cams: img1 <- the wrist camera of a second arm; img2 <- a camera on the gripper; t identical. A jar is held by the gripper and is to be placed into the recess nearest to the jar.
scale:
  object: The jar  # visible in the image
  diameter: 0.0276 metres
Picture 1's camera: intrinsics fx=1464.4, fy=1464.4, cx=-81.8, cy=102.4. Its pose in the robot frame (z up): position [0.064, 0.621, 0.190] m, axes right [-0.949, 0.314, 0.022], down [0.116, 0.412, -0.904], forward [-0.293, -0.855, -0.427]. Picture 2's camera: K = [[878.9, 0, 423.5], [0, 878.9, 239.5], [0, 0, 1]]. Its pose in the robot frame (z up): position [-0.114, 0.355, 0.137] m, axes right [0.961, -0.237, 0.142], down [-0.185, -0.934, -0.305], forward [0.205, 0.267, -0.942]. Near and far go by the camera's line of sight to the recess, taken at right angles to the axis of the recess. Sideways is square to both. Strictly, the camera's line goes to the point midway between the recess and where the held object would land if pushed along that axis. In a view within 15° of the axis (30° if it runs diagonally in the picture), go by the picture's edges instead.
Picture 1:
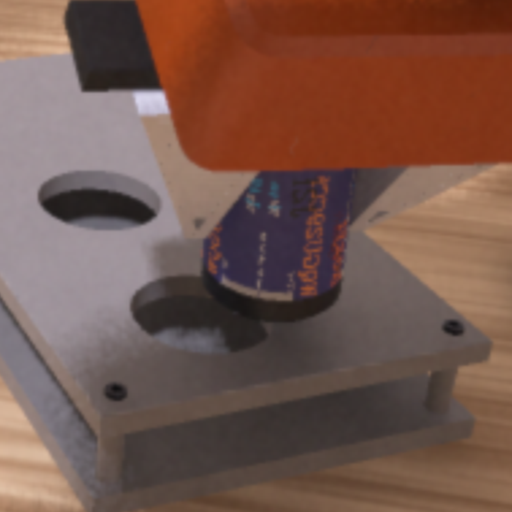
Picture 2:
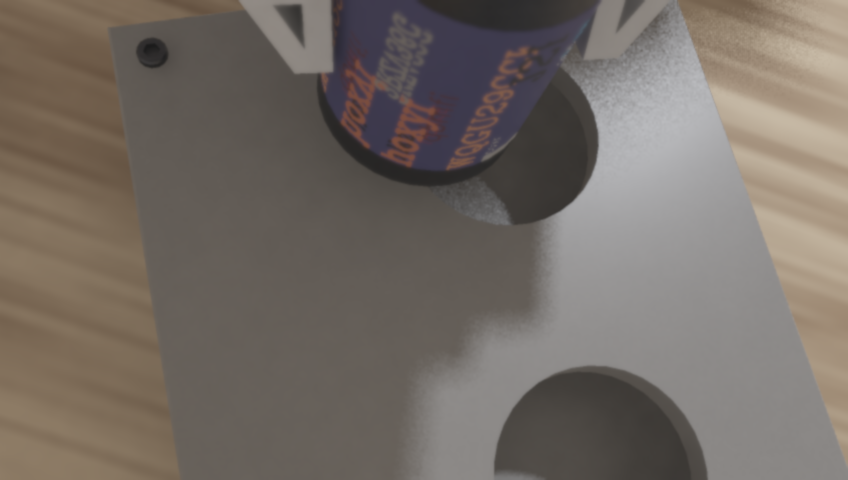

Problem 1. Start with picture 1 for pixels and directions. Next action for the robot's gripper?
Swing the jar's rear end 2.2° right and 4.0° farther from the camera, pivoting on its lower end. Move the jar 12.8 mm left and 3.6 mm closer to the camera. Then slide it straight in.
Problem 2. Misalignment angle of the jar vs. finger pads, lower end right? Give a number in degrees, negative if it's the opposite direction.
+6.2
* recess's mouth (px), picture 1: (201, 312)
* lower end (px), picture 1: (269, 287)
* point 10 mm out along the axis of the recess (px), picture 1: (206, 271)
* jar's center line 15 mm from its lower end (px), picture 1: (275, 225)
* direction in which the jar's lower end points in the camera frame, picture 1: [0.03, 0.88, 0.48]
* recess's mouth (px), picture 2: (502, 130)
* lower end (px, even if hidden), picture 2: (417, 99)
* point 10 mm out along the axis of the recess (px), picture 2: (519, 99)
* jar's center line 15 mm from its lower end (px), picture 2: (441, 37)
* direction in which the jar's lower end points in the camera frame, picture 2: [-0.20, 0.35, 0.91]
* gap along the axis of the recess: 6.3 mm
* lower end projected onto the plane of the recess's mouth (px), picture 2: (411, 119)
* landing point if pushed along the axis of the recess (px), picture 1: (265, 313)
